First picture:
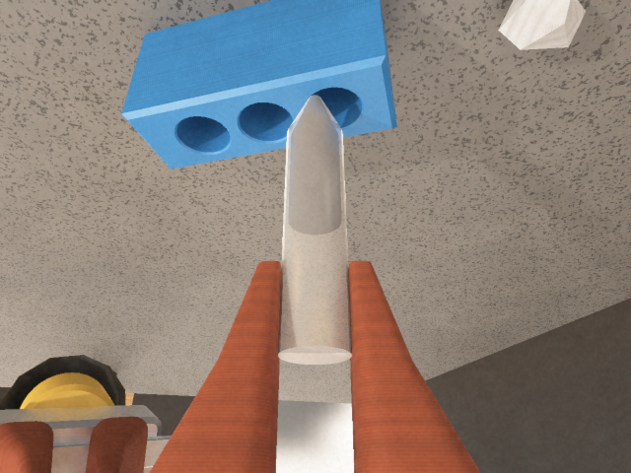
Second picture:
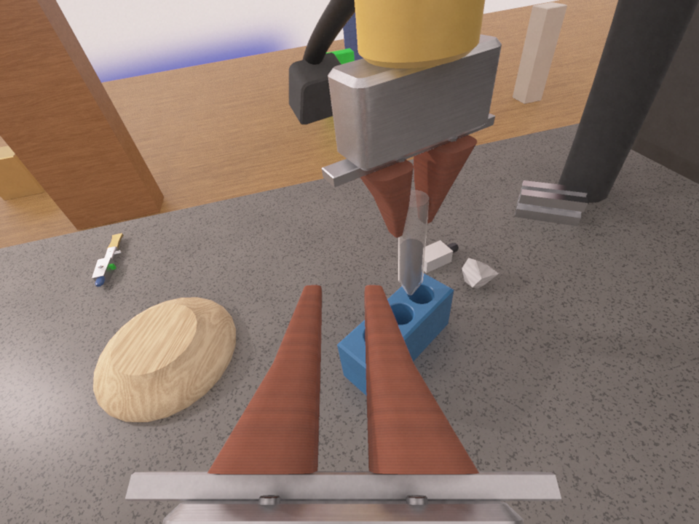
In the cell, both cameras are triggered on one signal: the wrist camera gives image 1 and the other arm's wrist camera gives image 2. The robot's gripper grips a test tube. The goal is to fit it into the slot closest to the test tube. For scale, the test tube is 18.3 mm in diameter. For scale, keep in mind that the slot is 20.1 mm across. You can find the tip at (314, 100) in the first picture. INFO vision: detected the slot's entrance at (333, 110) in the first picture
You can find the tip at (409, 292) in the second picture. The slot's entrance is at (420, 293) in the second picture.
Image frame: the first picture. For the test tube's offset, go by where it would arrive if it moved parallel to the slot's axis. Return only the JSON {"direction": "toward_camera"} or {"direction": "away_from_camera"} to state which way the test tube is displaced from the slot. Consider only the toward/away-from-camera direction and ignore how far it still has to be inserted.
{"direction": "toward_camera"}
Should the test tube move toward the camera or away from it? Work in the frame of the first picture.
away
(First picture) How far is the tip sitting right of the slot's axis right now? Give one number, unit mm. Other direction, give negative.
-6.6
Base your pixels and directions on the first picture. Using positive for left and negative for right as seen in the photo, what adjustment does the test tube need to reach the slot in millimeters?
-6.6 mm
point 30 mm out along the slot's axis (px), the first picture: (335, 178)
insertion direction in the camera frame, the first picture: [0.00, -0.87, 0.49]
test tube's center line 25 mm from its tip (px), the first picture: (314, 156)
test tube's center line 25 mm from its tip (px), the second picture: (410, 270)
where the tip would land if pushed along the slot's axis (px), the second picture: (409, 293)
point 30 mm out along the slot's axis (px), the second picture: (423, 266)
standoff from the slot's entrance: 0.1 mm
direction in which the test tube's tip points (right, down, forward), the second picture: [0.11, 0.71, 0.69]
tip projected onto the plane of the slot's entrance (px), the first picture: (314, 99)
